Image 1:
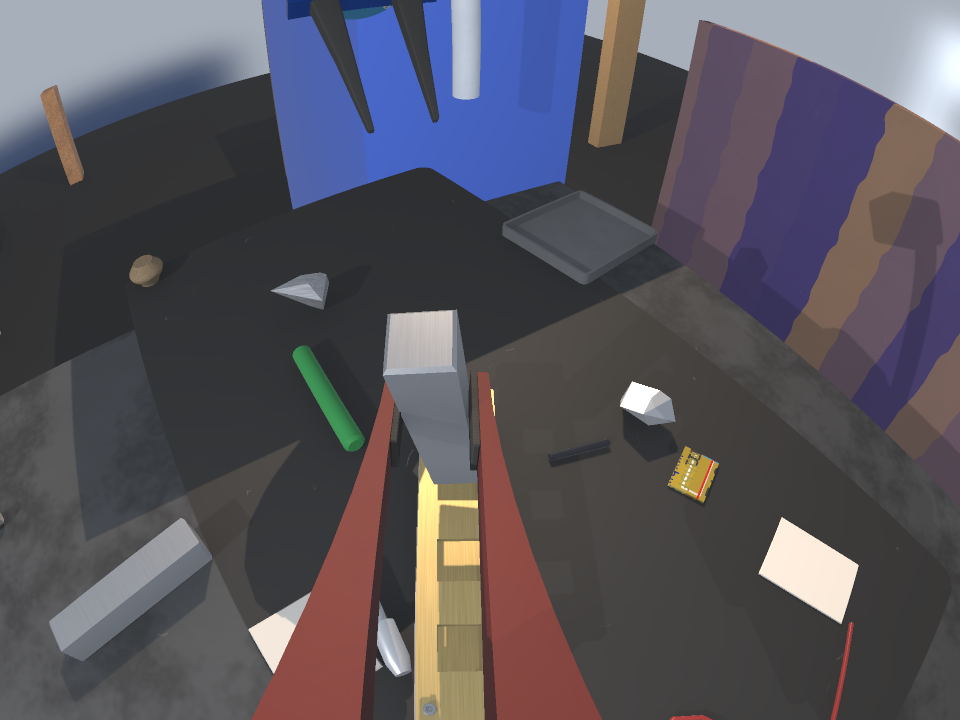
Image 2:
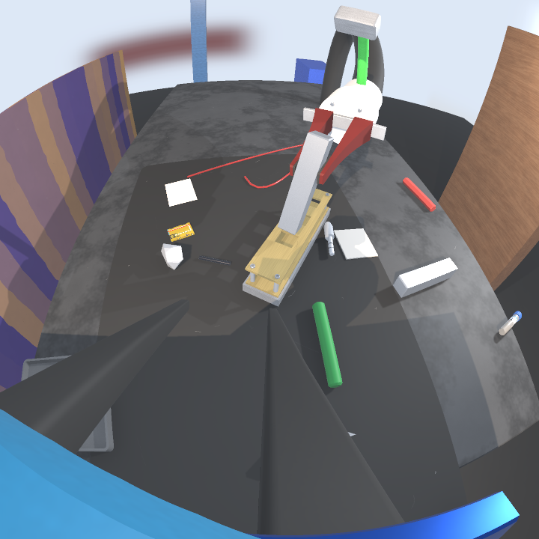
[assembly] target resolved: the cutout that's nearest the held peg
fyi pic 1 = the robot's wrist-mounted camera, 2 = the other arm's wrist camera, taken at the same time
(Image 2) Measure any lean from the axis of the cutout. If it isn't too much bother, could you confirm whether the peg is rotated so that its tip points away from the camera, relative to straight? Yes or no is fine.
No

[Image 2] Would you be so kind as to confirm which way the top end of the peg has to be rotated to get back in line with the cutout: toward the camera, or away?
Toward

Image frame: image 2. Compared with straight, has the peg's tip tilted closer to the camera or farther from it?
Closer to the camera.

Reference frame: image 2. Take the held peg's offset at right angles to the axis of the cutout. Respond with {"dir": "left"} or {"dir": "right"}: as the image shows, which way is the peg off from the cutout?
{"dir": "right"}

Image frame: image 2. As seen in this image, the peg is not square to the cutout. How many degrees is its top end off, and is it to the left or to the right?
10 degrees, to the right

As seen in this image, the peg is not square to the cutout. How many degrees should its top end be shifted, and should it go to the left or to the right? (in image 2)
10 degrees, to the left

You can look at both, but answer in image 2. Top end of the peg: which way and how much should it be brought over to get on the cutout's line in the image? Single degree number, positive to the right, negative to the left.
-10°
